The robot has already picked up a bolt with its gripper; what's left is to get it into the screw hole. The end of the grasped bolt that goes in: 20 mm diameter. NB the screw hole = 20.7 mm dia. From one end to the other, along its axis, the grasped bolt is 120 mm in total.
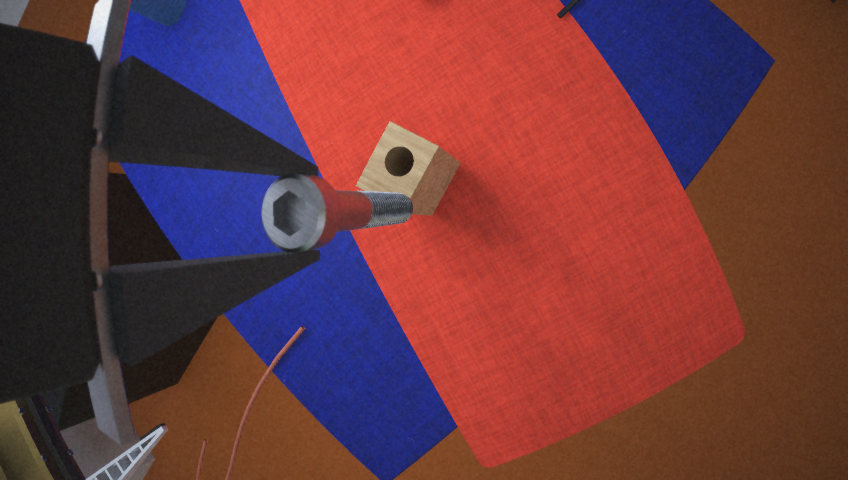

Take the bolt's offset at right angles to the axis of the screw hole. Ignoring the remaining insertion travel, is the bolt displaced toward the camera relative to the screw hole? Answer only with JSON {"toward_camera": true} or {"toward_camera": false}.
{"toward_camera": true}
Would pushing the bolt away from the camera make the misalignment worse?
No
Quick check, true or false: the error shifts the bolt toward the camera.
True
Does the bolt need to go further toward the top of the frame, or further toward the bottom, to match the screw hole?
Further toward the top
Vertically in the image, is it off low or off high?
Low
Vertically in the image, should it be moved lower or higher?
Higher
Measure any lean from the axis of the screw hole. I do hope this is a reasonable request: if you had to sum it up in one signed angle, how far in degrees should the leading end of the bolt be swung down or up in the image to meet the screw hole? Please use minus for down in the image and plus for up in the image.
-3°
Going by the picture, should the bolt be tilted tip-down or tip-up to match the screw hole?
tip-down
